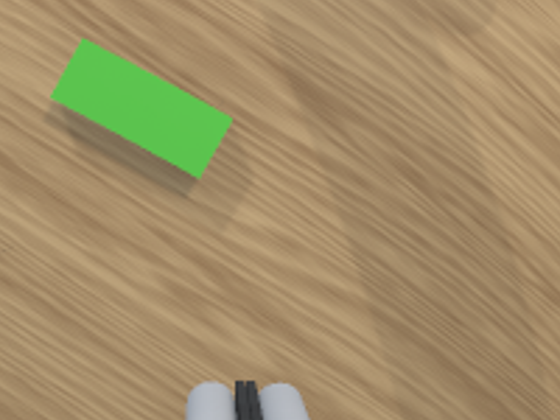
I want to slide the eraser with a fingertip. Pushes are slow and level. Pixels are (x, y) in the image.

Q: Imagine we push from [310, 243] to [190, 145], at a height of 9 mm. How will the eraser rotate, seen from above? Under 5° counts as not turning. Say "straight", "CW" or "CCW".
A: straight

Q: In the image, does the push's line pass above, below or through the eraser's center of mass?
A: Through it
